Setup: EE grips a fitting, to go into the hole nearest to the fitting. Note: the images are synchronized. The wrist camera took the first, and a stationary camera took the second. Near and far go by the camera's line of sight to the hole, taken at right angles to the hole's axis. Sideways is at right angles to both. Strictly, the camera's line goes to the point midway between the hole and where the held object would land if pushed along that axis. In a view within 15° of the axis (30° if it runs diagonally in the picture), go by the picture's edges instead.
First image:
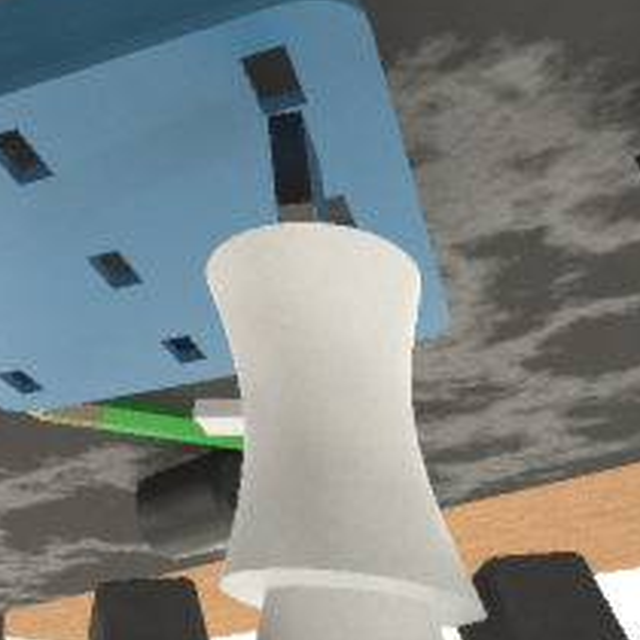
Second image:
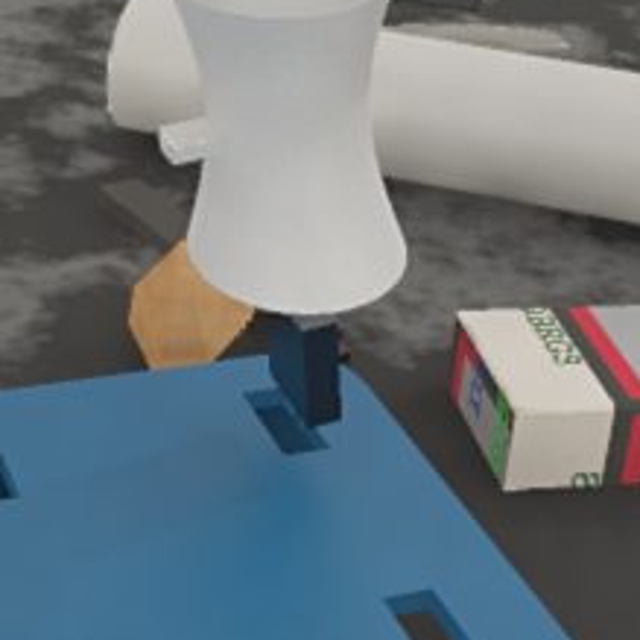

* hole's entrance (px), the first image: (273, 81)
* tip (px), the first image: (293, 136)
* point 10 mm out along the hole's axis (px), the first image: (291, 138)
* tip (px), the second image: (305, 398)
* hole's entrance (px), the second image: (285, 420)
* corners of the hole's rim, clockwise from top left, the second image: (241, 392), (285, 386), (330, 448), (284, 455)
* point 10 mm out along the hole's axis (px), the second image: (291, 354)
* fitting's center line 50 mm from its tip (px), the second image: (281, 36)
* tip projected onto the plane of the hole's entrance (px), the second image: (301, 441)
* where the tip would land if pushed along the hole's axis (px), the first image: (282, 101)
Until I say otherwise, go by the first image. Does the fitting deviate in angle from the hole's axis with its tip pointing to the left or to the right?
right
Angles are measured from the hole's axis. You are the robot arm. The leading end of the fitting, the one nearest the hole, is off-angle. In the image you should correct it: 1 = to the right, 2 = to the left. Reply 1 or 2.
2
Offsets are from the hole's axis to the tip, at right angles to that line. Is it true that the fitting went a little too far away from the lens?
Yes
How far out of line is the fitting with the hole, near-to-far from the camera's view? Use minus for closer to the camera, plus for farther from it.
+5.3 mm
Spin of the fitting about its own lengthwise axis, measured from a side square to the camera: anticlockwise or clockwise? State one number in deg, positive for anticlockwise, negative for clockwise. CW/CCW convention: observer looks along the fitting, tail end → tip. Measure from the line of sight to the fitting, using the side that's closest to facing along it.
8
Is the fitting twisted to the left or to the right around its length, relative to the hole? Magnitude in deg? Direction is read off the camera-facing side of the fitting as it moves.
right, 1 deg
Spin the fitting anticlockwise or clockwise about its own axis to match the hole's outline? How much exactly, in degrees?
anticlockwise, 1 deg
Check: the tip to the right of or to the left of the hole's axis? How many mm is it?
right, 0.4 mm
